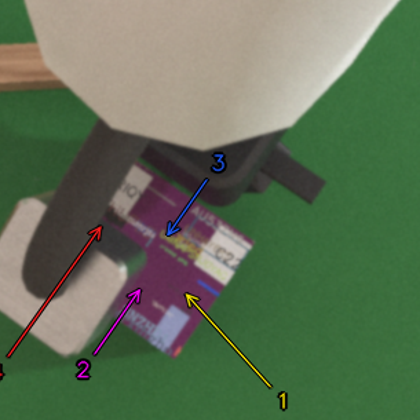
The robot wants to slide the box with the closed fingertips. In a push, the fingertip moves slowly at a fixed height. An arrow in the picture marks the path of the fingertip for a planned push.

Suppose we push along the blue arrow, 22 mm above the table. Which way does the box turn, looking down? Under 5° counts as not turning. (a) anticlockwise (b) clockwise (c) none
c
